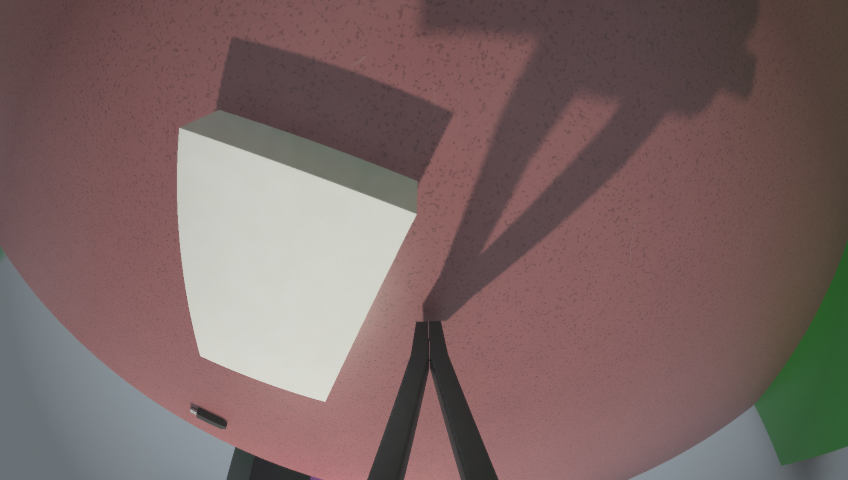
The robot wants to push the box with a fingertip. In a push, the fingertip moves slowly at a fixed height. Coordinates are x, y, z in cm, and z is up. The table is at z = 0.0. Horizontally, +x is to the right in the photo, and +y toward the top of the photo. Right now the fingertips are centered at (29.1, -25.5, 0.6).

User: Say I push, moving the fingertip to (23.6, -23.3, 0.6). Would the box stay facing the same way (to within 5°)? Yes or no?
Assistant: Yes

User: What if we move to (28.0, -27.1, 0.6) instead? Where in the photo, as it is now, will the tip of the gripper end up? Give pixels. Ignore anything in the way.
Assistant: (405, 349)
